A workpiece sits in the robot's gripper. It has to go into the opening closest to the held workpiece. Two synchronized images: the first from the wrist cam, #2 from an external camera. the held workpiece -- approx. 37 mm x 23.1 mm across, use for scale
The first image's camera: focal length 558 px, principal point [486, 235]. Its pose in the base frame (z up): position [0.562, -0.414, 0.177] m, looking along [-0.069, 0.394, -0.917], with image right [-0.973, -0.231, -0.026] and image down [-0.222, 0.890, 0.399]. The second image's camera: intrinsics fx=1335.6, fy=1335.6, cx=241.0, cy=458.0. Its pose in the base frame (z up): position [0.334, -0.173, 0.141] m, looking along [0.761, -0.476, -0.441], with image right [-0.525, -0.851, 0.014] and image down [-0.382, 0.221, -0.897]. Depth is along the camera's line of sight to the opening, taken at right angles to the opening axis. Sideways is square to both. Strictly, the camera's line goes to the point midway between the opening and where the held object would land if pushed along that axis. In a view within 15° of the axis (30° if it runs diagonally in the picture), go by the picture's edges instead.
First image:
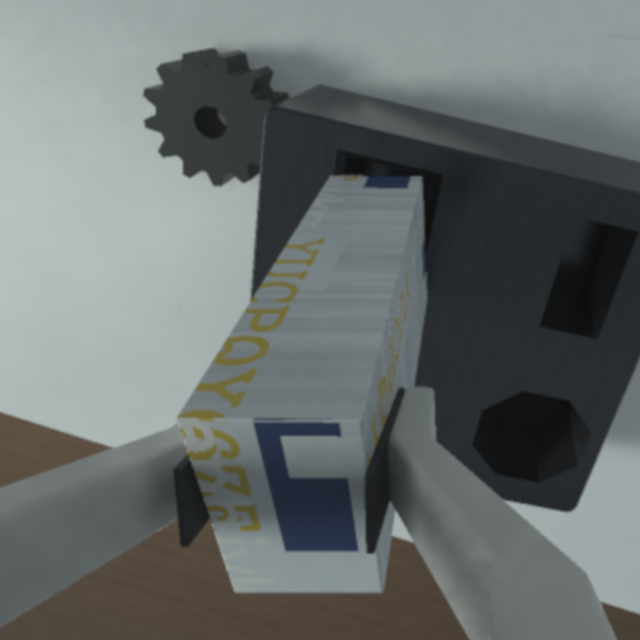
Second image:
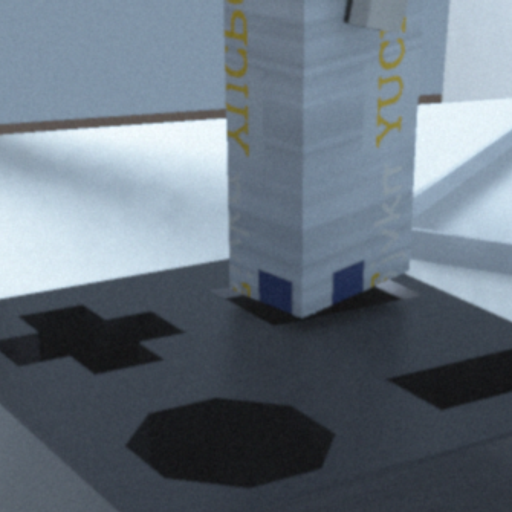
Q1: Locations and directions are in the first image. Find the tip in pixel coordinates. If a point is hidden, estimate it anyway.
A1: [381, 240]

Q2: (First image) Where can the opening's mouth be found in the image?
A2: [378, 233]

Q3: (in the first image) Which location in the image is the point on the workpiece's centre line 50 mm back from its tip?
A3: [340, 366]

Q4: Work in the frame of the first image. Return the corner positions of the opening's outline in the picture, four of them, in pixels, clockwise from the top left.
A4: [343, 158], [434, 179], [409, 301], [326, 283]

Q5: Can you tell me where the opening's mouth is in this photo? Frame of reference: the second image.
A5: [315, 292]

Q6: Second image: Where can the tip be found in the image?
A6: [320, 280]

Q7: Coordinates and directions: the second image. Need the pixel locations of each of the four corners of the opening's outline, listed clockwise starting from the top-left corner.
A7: [220, 291], [351, 266], [410, 294], [276, 321]

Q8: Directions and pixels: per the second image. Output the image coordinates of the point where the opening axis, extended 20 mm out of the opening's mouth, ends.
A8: [319, 209]

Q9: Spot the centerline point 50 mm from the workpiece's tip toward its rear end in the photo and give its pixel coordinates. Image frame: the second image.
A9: [324, 65]

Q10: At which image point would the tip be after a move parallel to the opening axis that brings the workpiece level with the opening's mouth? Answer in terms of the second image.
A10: [320, 294]

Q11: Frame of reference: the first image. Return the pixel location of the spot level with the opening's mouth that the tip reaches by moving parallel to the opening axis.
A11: [384, 235]

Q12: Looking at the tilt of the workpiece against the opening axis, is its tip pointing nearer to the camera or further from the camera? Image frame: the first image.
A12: nearer

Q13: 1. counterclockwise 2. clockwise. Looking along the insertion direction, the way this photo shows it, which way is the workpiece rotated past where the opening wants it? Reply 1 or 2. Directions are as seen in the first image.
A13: 1

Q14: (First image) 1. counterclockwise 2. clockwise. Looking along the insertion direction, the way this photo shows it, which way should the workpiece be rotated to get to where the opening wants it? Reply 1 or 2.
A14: 2

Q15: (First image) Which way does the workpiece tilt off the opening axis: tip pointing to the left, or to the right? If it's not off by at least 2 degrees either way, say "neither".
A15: left

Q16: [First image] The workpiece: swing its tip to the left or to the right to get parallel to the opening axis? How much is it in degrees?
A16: right, 4 degrees
